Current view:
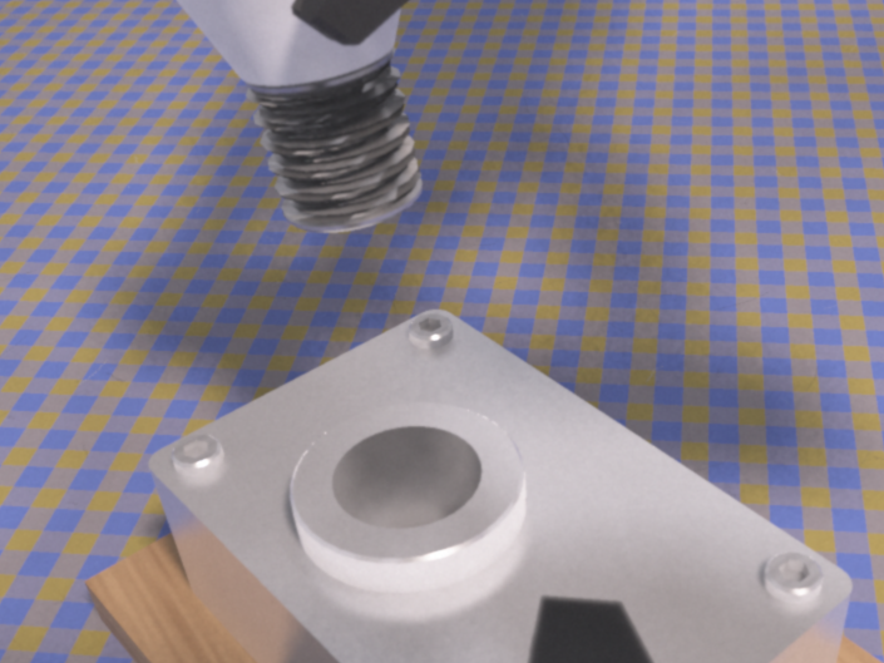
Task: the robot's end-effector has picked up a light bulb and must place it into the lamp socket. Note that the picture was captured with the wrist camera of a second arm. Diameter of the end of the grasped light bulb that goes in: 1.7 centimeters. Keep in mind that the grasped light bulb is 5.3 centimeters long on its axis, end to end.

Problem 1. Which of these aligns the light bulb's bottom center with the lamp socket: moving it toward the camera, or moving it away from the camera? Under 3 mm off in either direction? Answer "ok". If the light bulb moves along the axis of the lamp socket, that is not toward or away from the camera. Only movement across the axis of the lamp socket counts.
toward

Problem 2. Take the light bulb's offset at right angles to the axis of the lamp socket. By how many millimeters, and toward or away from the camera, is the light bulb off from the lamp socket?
19 mm away from the camera.

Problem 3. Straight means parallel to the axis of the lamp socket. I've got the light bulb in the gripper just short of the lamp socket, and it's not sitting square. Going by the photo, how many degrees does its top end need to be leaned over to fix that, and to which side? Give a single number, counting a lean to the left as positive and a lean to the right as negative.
-5°

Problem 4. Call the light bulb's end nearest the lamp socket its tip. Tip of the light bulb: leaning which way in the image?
Right

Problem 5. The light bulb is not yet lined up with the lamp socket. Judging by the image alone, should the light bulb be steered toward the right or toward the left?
Toward the right

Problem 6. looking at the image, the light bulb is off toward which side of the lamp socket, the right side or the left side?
the left side

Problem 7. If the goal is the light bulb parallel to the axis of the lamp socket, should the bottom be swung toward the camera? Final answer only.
no

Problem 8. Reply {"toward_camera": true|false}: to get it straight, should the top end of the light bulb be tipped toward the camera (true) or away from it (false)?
{"toward_camera": true}
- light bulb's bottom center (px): (354, 202)
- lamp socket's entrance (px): (407, 474)
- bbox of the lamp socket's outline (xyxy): [332, 426, 481, 528]
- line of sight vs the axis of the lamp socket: 48 degrees
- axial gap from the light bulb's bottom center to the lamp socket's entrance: 26 mm
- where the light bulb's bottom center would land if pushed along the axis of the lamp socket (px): (382, 379)
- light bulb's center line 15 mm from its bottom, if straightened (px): (334, 79)
